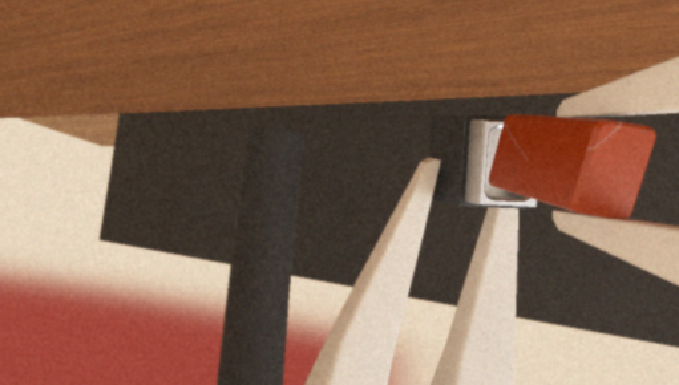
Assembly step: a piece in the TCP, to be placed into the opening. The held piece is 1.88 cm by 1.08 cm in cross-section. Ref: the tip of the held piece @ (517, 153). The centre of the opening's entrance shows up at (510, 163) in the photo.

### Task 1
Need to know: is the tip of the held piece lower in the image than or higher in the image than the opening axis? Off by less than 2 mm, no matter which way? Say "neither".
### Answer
higher

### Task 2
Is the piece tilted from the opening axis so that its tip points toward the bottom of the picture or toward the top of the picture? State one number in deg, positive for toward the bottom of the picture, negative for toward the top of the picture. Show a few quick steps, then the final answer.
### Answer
Tip at (517, 153)
30 mm back along its center line: (615, 171)
If it were straight, that would be at (630, 161)
The difference has a component of 10.9 px toward the bottom of the picture
At about 5.21 px/mm, that's 10.9 / 5.21 = 2.1 mm
Its back end leans asin(2.1 / 30) = 4° that way, so its tip points toward the top of the picture
Final answer: -4

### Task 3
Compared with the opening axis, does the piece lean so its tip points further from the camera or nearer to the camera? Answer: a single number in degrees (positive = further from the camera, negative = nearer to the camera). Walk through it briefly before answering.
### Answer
If it were straight, the piece would be seen about 35° from end-on
It's seen about 30° from end-on
Its back end leans 35 - 30 = 5° nearer to the camera, so its tip points further from the camera
Final answer: 5

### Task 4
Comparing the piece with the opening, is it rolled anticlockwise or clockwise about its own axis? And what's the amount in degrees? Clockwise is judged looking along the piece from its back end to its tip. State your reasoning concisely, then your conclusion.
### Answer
Across its tip, its midline runs from (508, 186) to (526, 119)
Matched to the opening, that would run from (513, 186) to (521, 118)
So it's rolled about 8° clockwise
Final answer: 8 degrees clockwise

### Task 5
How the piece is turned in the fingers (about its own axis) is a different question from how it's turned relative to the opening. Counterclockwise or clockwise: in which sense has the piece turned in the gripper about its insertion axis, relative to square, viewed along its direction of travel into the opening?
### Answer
Clockwise

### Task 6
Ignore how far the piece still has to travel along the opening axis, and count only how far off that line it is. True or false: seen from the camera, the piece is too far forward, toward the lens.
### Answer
True

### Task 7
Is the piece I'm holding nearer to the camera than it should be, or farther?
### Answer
It's nearer than it should be.

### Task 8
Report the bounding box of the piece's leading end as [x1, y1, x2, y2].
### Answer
[488, 116, 547, 189]

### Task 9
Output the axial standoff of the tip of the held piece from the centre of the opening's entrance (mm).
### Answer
11.6

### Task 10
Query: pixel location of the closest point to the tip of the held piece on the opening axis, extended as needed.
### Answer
(543, 167)
